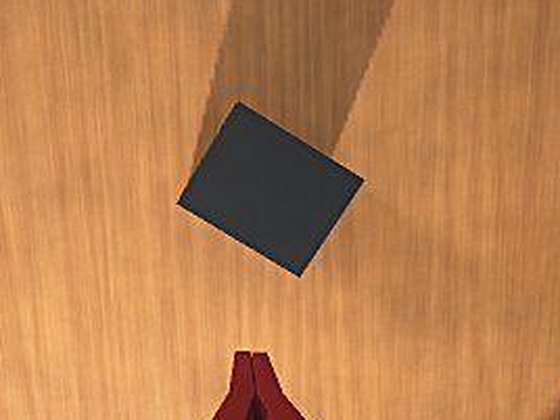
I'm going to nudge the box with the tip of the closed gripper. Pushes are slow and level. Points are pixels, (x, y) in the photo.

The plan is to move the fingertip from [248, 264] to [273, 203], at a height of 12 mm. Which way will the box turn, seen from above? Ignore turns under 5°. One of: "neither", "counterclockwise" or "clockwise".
counterclockwise
